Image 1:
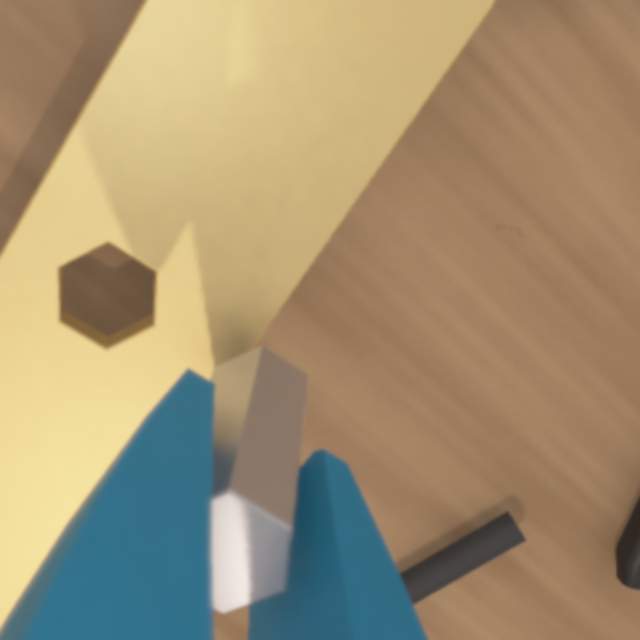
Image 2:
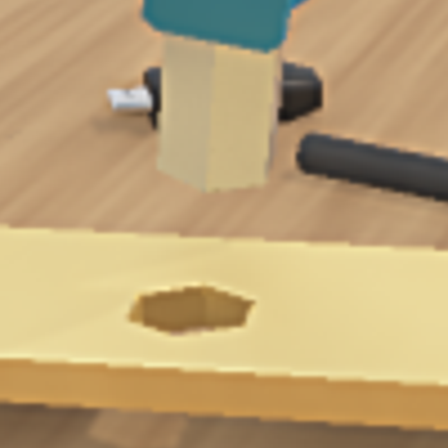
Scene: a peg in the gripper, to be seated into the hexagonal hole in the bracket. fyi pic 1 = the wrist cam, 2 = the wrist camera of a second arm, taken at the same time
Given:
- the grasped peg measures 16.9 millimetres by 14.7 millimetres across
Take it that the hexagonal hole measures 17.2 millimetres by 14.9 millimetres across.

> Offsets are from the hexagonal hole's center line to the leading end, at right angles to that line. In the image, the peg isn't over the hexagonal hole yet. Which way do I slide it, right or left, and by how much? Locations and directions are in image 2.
Left, 3.9 mm

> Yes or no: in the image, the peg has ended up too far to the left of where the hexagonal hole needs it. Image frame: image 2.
No

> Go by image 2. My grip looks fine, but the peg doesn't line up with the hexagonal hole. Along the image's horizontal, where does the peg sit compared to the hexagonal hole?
To the right of it.

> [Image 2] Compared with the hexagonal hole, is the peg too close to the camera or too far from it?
Too far

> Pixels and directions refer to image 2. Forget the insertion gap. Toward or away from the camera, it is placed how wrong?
Too far away from the camera

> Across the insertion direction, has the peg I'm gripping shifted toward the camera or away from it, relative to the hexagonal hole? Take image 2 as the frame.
It has shifted away from the camera.

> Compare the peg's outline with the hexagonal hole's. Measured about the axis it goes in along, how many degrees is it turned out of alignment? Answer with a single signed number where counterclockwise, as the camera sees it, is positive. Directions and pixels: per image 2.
+2 degrees

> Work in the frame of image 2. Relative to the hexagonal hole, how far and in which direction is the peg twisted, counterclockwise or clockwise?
It's twisted 2° counterclockwise.

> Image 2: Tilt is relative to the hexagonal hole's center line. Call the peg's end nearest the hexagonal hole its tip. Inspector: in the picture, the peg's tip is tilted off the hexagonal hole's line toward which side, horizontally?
Left

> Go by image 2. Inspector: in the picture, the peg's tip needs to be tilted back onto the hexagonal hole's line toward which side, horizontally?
Right

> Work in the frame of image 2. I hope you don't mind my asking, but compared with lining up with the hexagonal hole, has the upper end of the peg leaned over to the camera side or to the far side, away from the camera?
Camera side

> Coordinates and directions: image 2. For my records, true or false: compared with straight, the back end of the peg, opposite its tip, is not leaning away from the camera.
True

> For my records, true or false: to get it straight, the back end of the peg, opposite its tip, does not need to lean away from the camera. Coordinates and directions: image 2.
False
